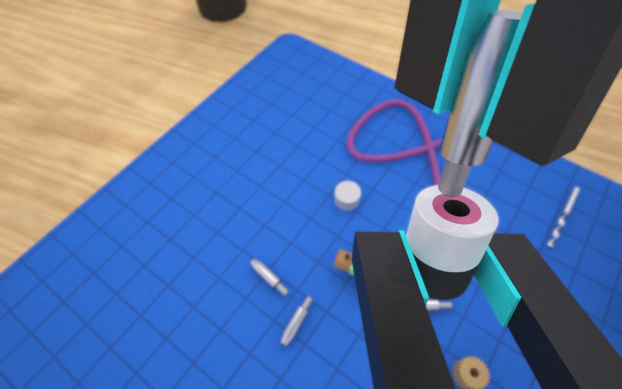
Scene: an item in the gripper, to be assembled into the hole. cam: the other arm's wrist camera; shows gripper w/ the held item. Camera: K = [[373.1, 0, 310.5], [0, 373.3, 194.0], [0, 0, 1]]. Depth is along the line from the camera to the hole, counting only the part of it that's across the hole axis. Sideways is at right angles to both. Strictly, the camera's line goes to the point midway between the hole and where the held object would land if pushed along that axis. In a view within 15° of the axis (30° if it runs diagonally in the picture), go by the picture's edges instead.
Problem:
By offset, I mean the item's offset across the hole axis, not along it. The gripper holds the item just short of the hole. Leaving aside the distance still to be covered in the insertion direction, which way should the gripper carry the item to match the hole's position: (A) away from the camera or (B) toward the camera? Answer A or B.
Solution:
B
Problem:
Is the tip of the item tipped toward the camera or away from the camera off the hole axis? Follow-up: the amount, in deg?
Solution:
0°
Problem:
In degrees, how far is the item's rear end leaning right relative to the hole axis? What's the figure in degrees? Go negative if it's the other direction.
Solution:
0
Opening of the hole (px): (456, 208)
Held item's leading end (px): (448, 191)
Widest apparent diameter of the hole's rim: 28 px
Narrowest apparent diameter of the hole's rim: 16 px
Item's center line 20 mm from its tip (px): (474, 115)
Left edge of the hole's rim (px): (443, 203)
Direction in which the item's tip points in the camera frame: [-0.03, 0.78, 0.63]
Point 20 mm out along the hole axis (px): (483, 134)
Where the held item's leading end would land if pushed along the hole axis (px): (445, 200)
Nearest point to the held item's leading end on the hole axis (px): (459, 199)
